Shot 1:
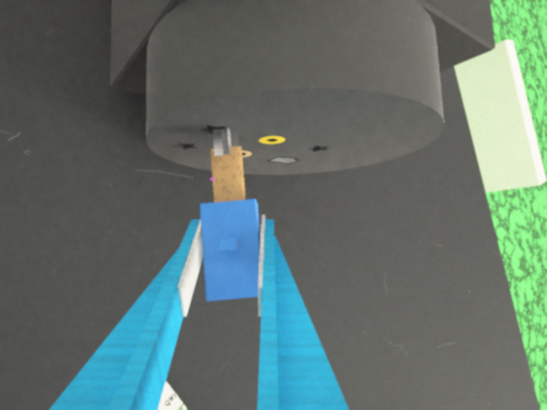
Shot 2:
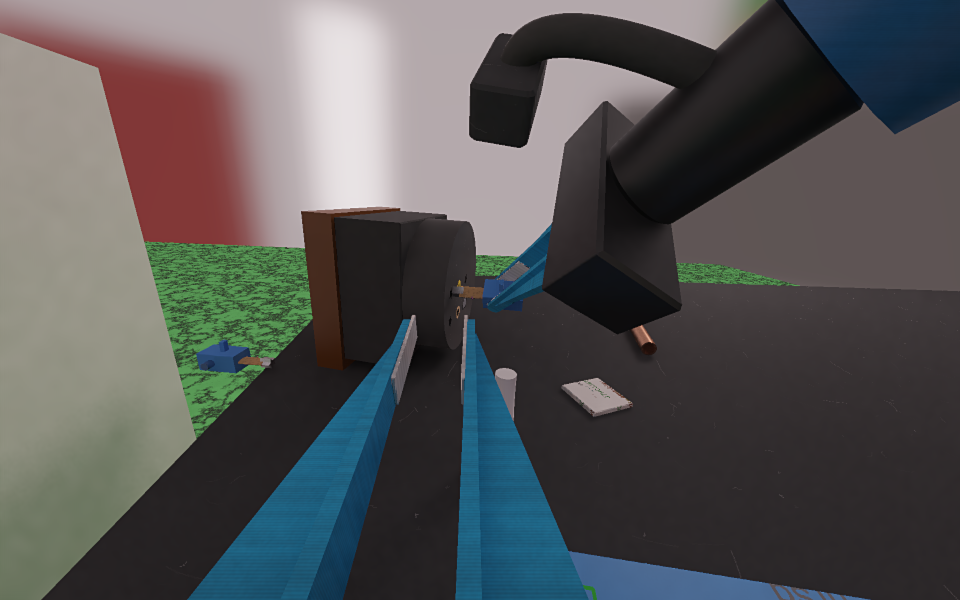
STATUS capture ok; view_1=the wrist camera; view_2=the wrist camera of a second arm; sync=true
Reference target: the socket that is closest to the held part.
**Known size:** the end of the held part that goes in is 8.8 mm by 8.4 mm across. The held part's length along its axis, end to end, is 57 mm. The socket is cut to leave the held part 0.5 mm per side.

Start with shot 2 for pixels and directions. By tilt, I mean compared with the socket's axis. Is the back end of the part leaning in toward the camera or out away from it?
away

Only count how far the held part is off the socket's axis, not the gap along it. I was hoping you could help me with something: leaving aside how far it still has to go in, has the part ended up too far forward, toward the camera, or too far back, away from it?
back

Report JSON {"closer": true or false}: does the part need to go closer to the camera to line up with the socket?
{"closer": true}

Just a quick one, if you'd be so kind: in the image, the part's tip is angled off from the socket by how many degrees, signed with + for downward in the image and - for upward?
+2°

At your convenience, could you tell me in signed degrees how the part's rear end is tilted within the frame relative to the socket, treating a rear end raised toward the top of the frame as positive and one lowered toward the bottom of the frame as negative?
+2°
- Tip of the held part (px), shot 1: (224, 130)
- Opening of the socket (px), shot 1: (214, 129)
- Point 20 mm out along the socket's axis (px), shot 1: (215, 186)
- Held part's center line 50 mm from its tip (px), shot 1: (235, 275)
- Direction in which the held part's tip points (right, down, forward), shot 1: [-0.09, -0.99, 0.10]
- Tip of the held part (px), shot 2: (452, 290)
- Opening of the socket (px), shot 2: (451, 293)
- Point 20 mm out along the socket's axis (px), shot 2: (475, 296)
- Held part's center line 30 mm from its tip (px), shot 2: (489, 293)
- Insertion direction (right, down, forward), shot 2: [-0.98, -0.12, 0.18]
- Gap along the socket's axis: 0 mm
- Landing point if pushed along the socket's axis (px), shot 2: (452, 290)
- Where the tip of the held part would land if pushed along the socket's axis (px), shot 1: (224, 129)

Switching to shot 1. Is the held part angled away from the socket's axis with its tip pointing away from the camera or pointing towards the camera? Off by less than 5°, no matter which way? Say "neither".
neither
